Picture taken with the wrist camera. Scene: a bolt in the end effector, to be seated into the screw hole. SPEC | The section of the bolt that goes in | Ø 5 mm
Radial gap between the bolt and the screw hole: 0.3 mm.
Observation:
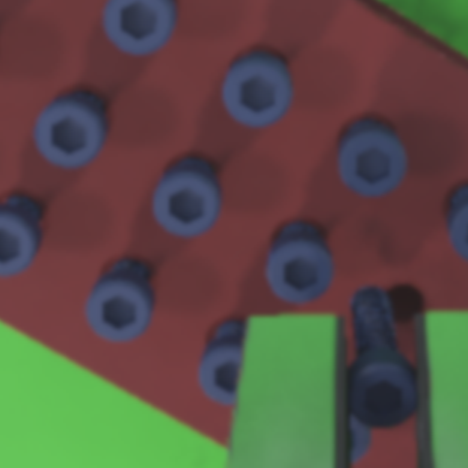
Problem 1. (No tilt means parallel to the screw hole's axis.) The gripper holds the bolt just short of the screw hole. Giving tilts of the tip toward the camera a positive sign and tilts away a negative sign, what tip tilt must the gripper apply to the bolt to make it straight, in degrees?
-2°

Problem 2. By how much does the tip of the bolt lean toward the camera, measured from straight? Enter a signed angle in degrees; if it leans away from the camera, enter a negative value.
2°

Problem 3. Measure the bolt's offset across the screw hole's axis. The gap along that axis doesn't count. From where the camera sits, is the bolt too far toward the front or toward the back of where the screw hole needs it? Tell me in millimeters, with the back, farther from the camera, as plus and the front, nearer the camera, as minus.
-3.1 mm

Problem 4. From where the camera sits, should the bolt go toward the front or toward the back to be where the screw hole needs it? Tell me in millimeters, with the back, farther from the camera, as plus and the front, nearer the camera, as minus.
+3.1 mm

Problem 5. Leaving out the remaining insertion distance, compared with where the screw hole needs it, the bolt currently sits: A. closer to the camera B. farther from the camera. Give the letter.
A

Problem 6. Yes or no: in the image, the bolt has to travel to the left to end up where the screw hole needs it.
No

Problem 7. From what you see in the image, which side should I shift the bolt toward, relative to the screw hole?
The right
